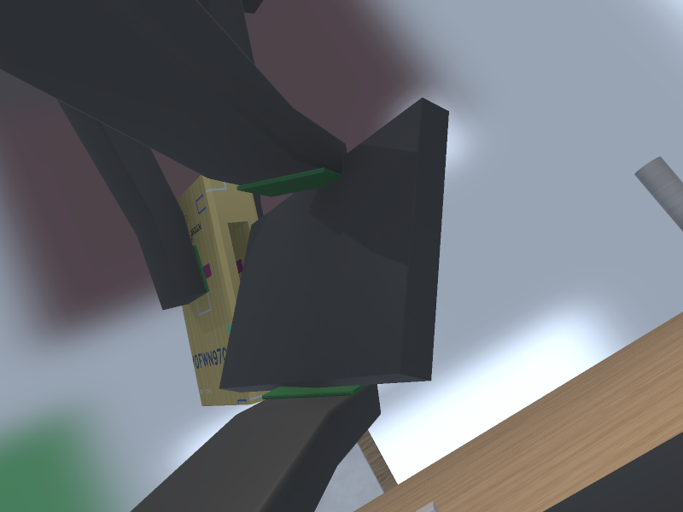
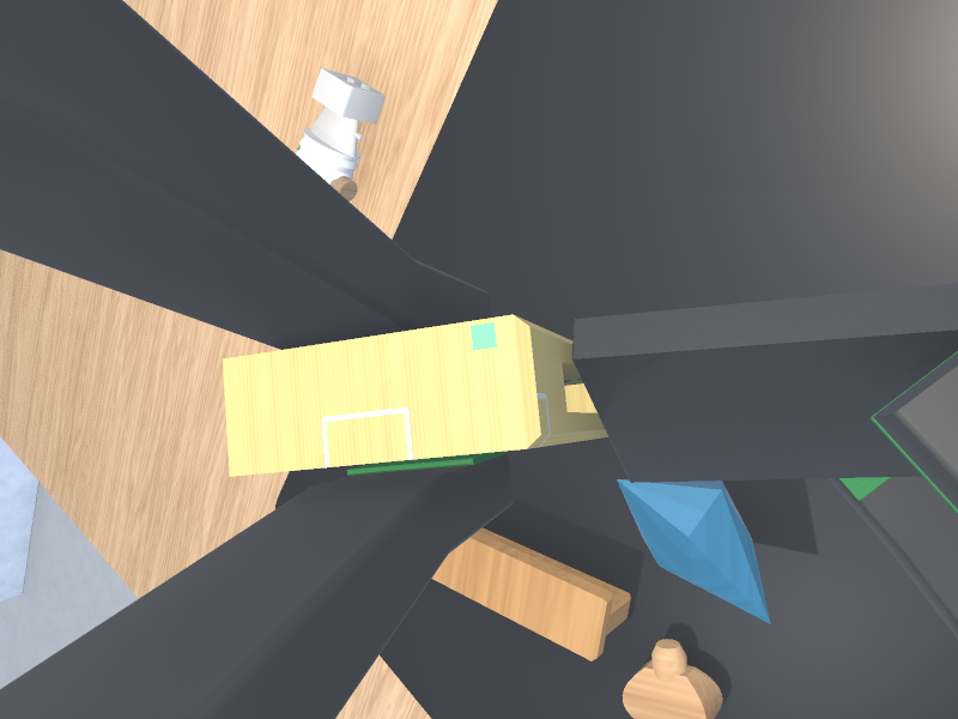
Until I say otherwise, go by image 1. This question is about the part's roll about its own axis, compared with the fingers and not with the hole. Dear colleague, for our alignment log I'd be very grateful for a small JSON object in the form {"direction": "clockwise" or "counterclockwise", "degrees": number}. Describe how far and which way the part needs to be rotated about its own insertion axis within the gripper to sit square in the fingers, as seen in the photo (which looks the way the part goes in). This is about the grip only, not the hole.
{"direction": "counterclockwise", "degrees": 21}
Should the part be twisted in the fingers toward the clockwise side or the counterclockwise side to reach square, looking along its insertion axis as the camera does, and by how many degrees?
the counterclockwise side, 21 degrees
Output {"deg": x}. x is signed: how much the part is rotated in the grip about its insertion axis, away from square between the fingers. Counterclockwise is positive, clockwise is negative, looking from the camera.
{"deg": -21}
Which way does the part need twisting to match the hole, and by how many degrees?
Counterclockwise, 24°
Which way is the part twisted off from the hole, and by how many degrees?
Clockwise, 24°
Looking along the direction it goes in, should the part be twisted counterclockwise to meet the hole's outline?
Yes.
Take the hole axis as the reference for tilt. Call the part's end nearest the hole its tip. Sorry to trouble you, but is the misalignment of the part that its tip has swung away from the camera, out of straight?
Yes
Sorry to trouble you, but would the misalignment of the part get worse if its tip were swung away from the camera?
Yes
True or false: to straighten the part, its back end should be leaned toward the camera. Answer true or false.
false
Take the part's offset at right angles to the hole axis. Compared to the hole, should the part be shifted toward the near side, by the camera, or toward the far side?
Toward the far side, 3.8 mm.
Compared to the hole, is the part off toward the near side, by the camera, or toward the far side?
Toward the near side, 3.8 mm.
